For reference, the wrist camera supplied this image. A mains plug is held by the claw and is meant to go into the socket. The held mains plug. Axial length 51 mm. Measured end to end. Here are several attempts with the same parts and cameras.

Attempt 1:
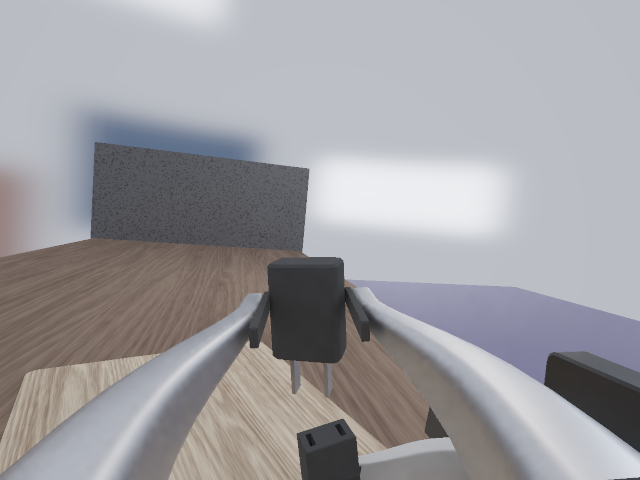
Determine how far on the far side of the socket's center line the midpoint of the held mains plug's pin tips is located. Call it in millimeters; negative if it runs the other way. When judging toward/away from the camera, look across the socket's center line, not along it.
-3.0
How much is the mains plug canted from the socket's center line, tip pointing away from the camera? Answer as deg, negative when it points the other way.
-1
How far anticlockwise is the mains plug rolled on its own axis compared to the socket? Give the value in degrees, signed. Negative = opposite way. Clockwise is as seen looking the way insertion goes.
-34
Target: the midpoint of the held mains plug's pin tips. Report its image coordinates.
(312, 391)

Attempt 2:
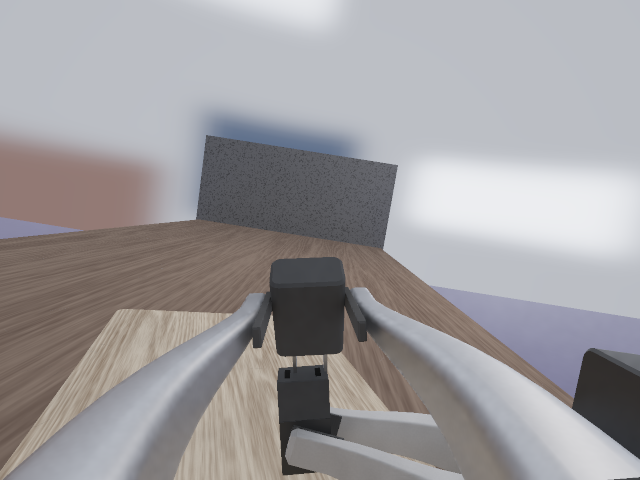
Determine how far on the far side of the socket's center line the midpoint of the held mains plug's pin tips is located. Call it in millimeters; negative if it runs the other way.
2.3
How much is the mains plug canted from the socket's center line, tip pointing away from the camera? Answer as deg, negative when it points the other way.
25
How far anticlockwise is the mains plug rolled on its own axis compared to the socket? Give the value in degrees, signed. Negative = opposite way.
-1
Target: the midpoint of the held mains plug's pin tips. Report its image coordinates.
(310, 366)

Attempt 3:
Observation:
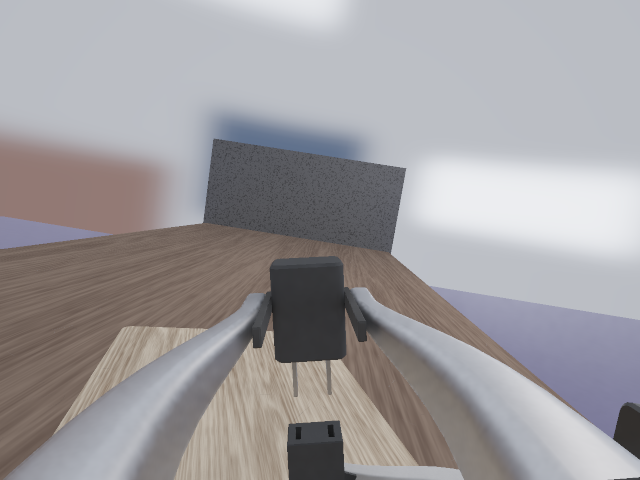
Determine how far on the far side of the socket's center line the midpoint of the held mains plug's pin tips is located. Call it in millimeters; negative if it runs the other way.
0.0
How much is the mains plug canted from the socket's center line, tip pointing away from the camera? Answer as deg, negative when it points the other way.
0
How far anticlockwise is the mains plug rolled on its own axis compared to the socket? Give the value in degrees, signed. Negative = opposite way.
0
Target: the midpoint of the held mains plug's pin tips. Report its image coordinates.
(312, 391)

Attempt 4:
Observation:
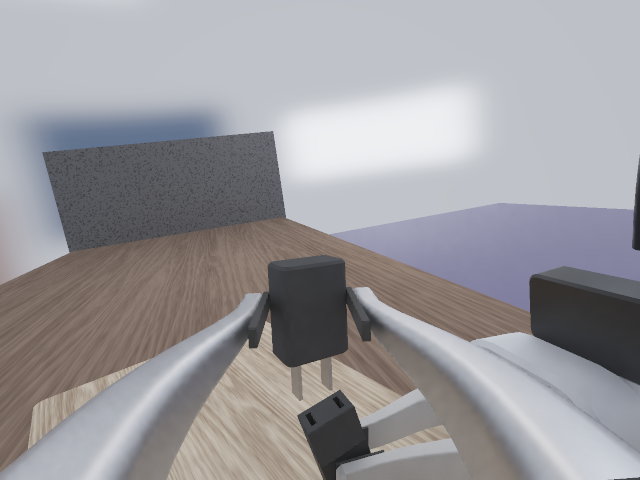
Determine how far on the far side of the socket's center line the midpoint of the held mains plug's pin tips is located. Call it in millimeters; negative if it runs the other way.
-3.6
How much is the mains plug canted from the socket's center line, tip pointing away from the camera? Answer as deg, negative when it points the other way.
-5
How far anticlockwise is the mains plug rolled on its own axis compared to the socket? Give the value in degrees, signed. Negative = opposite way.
6
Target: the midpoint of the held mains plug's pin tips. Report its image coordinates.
(312, 391)

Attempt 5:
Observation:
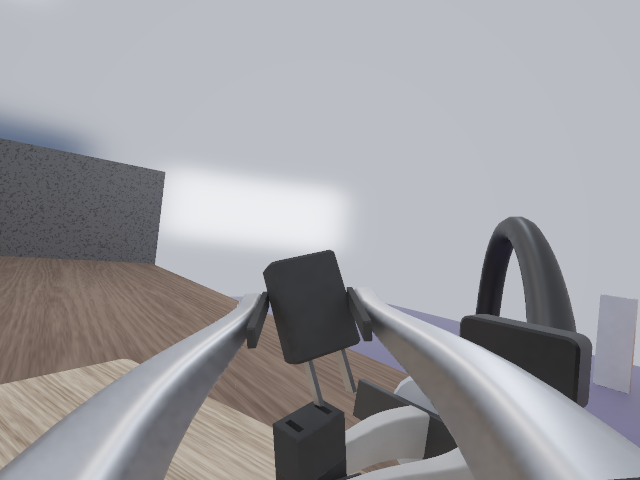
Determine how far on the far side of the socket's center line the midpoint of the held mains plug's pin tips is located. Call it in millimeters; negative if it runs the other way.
4.6
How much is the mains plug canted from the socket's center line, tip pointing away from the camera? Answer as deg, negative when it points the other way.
-19
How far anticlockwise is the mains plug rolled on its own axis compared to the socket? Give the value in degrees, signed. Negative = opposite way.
-20
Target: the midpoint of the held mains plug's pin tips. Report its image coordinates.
(335, 398)

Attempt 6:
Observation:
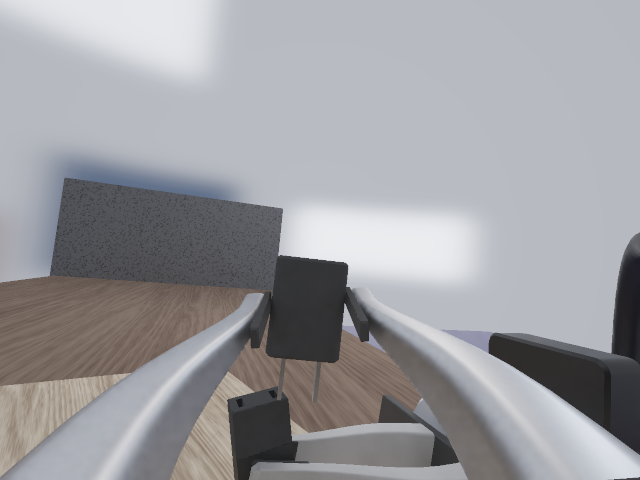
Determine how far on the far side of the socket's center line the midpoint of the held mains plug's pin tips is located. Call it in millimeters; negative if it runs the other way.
-9.9
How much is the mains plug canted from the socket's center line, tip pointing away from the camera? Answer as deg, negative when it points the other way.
-3
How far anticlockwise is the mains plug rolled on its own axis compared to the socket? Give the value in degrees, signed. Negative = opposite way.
-19
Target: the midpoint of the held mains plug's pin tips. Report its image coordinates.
(296, 399)

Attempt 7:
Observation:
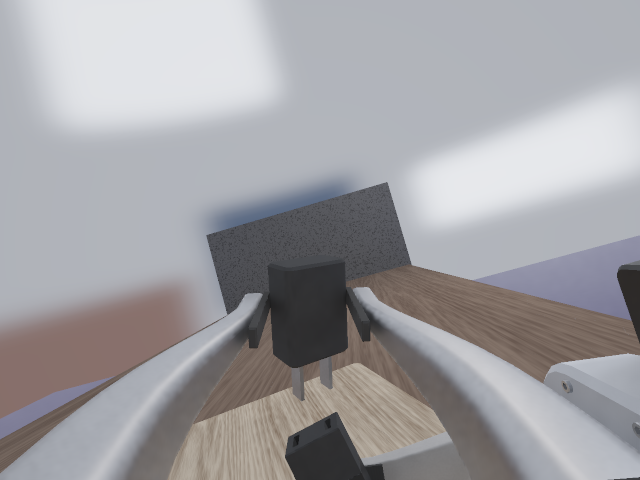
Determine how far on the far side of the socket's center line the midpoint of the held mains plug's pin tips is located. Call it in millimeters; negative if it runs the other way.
6.0
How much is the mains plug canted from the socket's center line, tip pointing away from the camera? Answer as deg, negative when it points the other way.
15
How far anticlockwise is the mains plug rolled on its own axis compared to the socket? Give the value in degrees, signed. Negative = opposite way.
32
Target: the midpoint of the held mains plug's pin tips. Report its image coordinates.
(312, 391)

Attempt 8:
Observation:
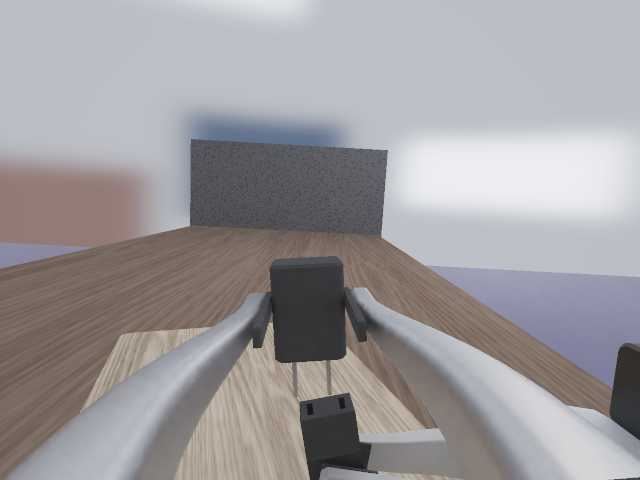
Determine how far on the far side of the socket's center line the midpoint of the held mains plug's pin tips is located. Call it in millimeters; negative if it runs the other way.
-1.3
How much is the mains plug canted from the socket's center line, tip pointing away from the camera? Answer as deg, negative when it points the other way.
-1
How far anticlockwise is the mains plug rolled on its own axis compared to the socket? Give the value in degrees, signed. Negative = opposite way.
-2
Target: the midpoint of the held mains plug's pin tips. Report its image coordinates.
(312, 391)
